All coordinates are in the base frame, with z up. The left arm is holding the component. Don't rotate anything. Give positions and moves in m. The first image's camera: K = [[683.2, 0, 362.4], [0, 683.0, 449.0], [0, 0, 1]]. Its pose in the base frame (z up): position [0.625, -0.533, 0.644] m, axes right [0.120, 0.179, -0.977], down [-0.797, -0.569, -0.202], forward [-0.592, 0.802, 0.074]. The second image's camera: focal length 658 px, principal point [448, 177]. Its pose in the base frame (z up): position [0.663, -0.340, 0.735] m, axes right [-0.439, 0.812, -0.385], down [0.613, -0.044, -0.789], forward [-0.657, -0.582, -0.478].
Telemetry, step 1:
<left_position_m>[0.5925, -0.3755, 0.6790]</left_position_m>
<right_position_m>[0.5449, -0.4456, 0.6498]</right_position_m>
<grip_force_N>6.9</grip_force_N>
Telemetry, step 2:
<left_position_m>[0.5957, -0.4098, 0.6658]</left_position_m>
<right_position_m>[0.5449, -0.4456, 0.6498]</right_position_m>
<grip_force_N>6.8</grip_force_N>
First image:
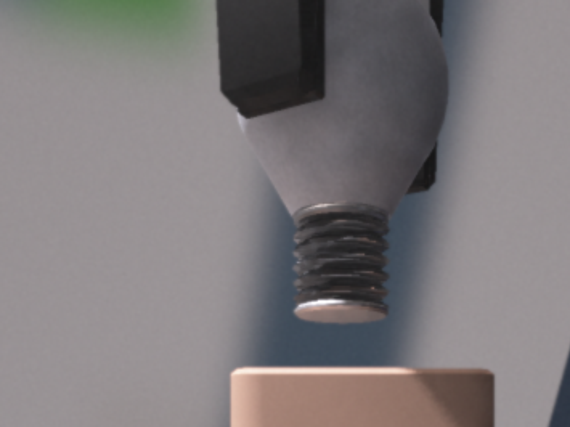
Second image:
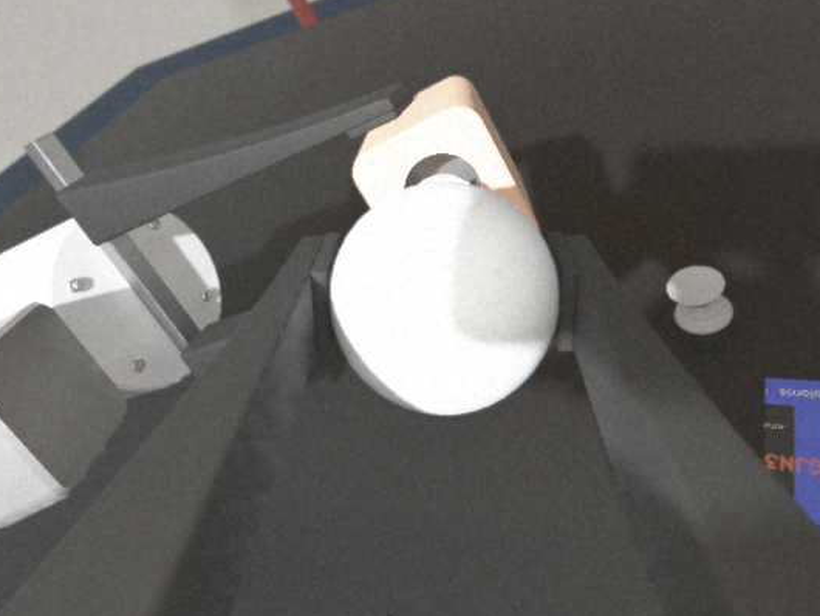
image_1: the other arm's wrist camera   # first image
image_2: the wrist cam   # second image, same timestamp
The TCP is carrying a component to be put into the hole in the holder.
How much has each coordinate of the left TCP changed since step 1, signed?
[0.0032, -0.0343, -0.0132]

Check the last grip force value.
6.8 N

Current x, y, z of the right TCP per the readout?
[0.5449, -0.4456, 0.6498]
